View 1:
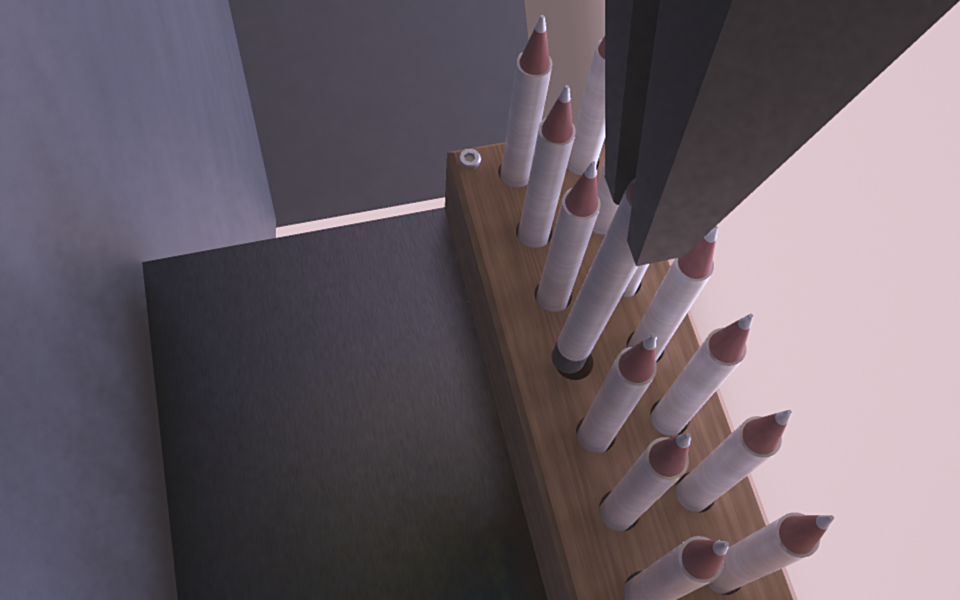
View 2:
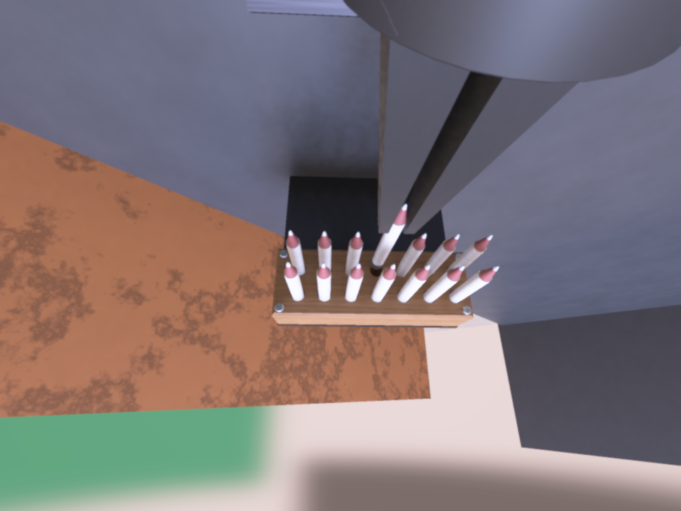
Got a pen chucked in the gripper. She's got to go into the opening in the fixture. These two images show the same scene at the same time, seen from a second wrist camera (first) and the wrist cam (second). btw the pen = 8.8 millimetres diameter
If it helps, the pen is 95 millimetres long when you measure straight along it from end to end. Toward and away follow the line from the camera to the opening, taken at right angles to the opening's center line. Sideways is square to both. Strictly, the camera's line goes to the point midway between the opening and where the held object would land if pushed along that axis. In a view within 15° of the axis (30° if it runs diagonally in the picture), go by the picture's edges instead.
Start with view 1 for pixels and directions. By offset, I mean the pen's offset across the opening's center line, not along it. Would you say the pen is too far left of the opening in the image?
Yes
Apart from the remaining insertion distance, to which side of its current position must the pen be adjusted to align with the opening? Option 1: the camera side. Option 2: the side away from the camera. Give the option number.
2
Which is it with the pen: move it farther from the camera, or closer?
Move it farther from the camera, 2.4 mm.
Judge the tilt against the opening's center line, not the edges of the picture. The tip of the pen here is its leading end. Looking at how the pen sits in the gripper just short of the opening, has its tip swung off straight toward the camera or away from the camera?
Its tip has swung 2° toward the camera.
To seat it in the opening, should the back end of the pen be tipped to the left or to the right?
left
